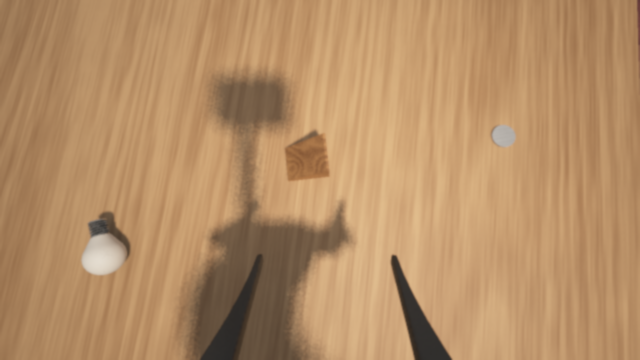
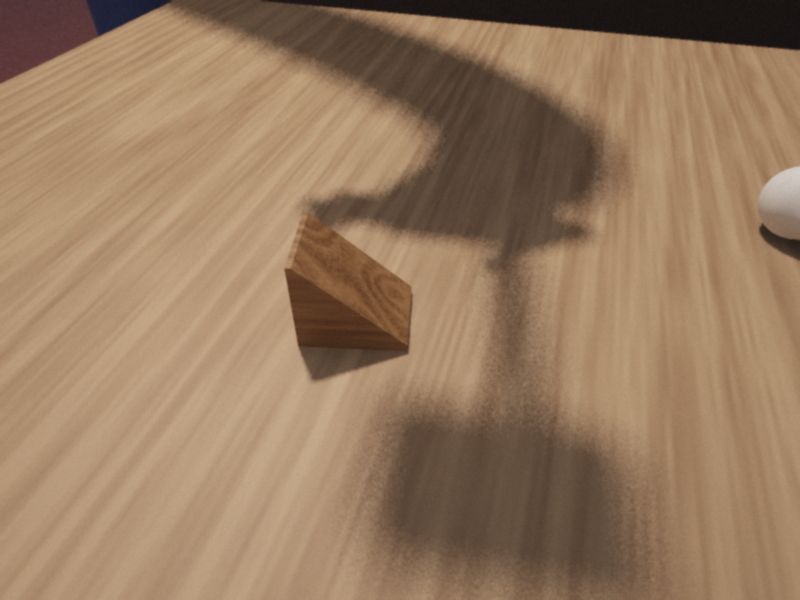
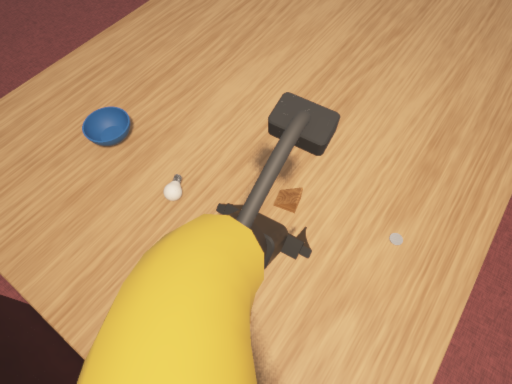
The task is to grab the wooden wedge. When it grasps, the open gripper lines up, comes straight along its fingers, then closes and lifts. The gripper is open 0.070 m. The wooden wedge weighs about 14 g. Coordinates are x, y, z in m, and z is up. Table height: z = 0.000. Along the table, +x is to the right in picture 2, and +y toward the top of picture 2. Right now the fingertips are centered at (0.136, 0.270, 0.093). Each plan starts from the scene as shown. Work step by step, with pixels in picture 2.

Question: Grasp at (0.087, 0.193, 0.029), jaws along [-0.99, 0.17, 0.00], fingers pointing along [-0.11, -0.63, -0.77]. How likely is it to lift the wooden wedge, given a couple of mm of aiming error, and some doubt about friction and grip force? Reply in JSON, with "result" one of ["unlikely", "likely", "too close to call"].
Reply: Open fingertips: (87, 249) and (286, 271)
Their height above the table: 0.029 m
Way in: a finger hits the wooden wedge at (297, 243).
Answer: {"result": "unlikely"}

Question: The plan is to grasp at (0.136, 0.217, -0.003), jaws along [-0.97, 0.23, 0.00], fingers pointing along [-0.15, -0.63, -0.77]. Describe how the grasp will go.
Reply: Open fingertips: (261, 272) and (430, 299)
Their height above the table: -0.003 m
Way in: a finger hits the table at (265, 261).
Answer: A finger hits the table on the way in.
